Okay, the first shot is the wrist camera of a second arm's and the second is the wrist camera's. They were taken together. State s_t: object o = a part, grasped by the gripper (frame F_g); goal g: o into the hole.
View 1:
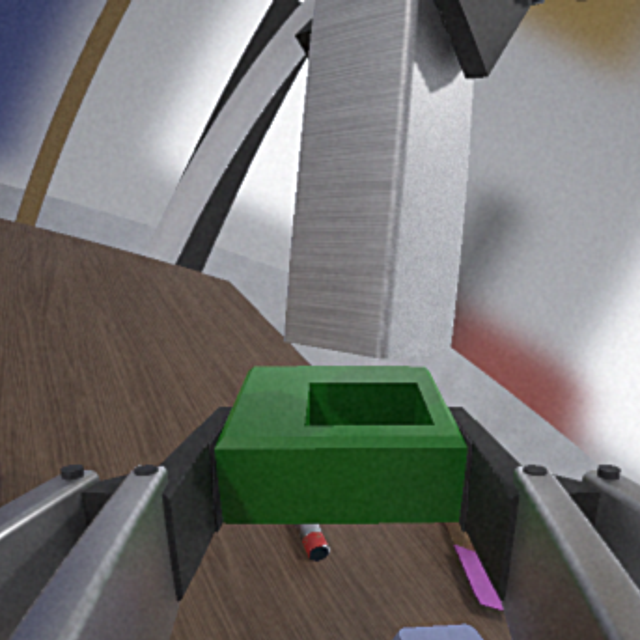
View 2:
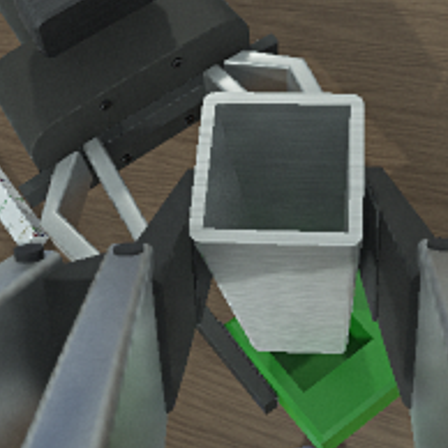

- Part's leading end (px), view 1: [368, 347]
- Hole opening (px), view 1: [366, 401]
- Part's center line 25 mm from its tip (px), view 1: [377, 243]
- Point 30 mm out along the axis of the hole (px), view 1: [368, 285]
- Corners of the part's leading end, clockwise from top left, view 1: [279, 341], [357, 338], [453, 354], [383, 359]
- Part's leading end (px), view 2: [301, 307]
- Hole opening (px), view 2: [311, 333]
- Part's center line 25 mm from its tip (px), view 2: [297, 287]
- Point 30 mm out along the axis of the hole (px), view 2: [305, 297]
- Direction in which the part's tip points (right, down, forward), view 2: [0.03, 0.36, 0.93]
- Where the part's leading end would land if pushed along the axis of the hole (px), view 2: [304, 325]
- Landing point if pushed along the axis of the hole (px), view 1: [367, 407]

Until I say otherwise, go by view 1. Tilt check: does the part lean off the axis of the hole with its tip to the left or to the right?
Left

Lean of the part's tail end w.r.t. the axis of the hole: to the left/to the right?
Right

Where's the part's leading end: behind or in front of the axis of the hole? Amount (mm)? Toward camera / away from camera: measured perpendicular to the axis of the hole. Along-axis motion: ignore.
3.9 mm in front

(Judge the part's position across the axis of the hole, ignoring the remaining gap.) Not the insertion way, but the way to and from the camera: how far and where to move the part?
3.9 mm farther from the camera

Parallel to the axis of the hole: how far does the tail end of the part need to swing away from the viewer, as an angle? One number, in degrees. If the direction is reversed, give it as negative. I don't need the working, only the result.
-9

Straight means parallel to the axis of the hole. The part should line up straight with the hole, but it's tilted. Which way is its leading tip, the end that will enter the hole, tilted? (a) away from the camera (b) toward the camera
b

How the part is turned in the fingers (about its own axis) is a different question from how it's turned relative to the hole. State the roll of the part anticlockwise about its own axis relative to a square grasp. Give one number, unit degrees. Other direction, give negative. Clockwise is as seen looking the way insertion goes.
-4
